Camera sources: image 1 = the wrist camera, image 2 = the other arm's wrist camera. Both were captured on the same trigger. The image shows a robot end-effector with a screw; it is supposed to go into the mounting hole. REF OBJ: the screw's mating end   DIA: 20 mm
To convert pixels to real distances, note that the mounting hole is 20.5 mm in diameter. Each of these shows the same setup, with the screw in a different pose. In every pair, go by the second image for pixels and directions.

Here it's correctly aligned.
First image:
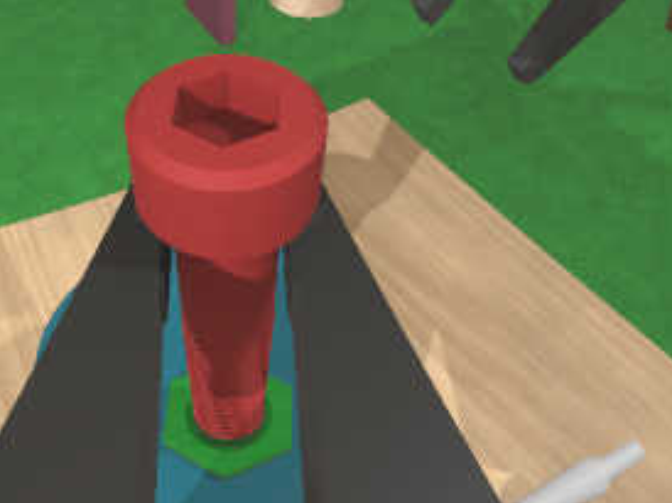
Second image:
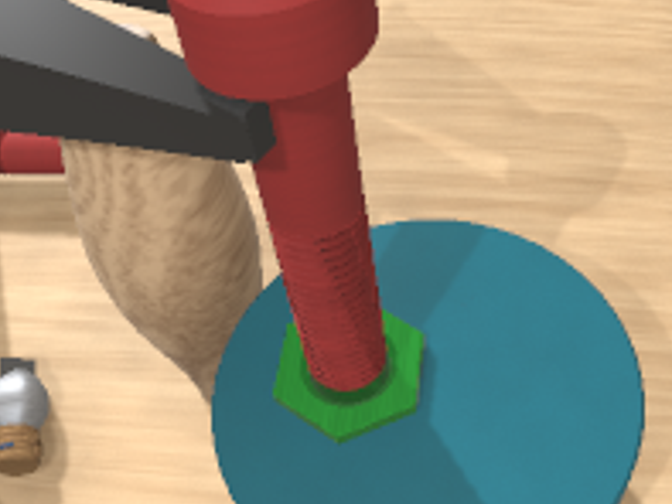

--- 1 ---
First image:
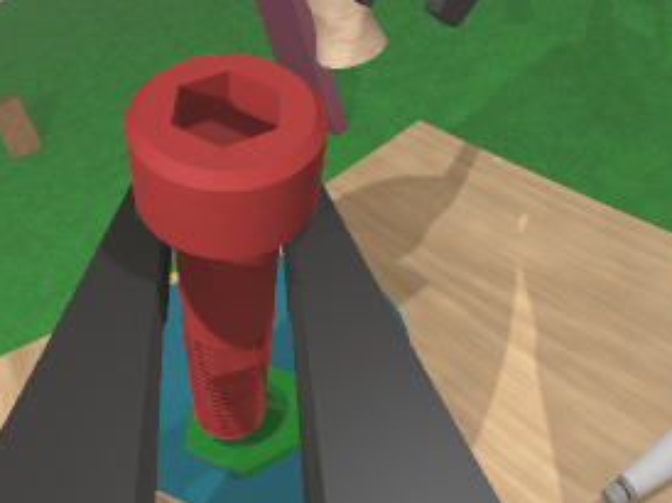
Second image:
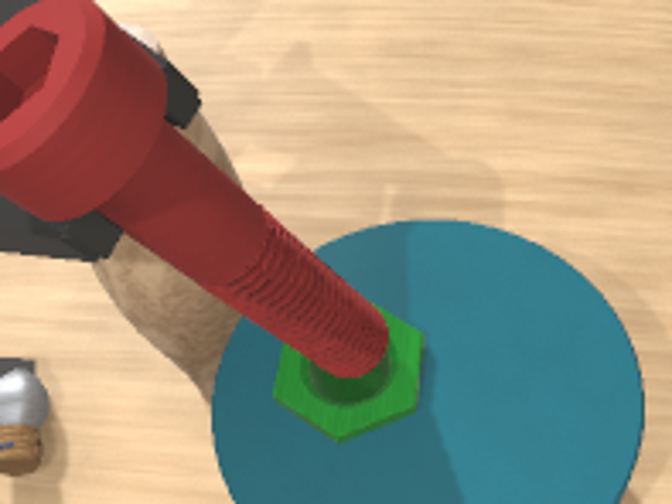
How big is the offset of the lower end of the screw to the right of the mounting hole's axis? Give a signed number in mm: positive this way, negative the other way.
2.4

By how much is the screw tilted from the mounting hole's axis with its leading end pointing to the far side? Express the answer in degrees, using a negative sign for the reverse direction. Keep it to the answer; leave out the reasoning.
6
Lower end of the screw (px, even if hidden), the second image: (354, 342)
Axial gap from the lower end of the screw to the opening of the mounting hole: 3.7 mm

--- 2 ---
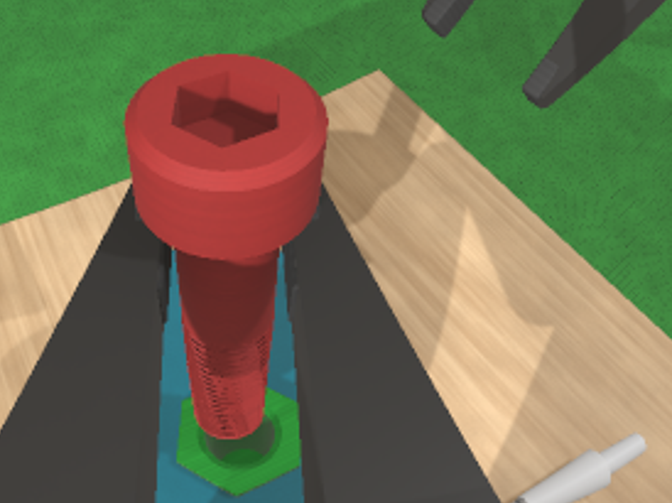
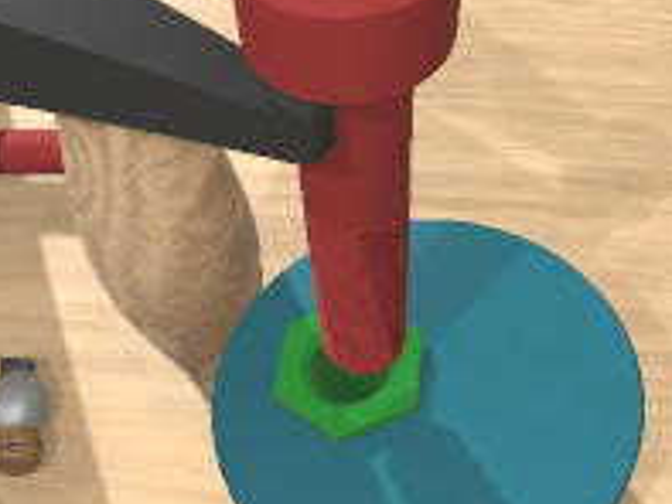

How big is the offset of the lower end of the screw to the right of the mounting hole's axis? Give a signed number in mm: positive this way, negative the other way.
4.9

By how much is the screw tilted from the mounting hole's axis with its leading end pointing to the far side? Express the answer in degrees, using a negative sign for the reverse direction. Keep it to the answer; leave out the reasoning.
6
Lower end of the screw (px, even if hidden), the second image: (364, 338)
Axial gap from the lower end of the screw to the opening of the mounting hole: 11.5 mm
